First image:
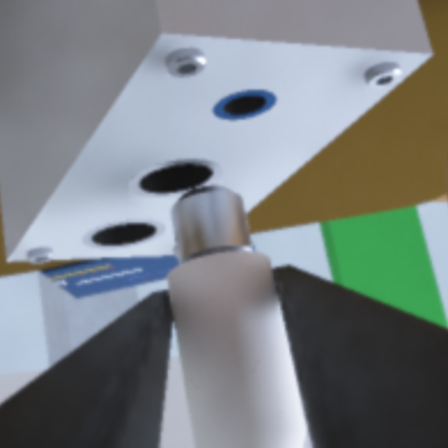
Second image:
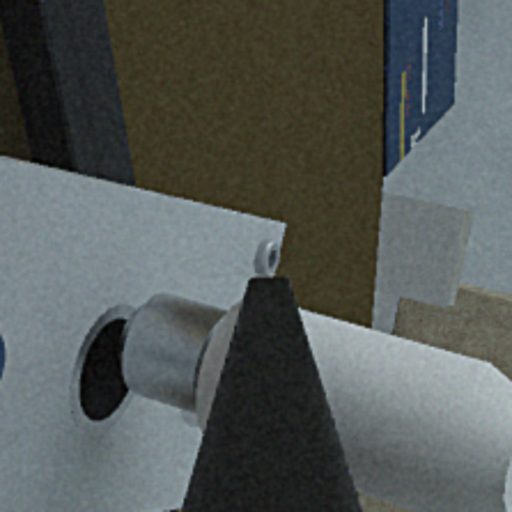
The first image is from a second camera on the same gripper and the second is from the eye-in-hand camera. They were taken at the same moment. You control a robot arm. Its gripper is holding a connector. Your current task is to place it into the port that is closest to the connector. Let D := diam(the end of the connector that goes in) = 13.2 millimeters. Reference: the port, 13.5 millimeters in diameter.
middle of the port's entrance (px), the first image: (176, 178)
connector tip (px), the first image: (204, 196)
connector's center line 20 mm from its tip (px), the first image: (224, 302)
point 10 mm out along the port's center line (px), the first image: (185, 231)
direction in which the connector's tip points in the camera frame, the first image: [-0.17, -0.92, 0.36]
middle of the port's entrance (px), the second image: (109, 369)
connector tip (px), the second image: (139, 339)
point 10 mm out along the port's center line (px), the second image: (177, 390)
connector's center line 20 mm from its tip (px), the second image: (279, 383)
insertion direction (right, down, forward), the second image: [-0.87, -0.24, 0.42]
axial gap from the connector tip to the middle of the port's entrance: 4 mm
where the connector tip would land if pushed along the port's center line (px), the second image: (115, 332)
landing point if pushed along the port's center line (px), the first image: (201, 177)

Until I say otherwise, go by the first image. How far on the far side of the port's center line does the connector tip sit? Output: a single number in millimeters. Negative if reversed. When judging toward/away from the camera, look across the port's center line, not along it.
2

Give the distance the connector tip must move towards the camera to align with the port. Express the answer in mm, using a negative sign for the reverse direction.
2

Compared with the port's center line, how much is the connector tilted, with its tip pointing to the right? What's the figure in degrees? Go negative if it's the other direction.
0
